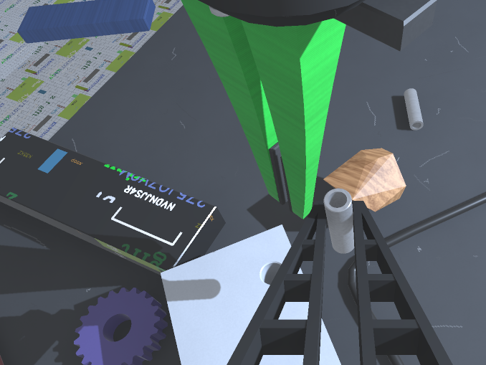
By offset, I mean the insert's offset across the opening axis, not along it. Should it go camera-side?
No.
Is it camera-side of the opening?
Yes.
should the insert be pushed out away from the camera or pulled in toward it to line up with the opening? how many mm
pushed out away from the camera, 15.2 mm
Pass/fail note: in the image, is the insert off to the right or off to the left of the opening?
Off to the right
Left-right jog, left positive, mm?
30.7 mm
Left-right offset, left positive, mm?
-30.7 mm
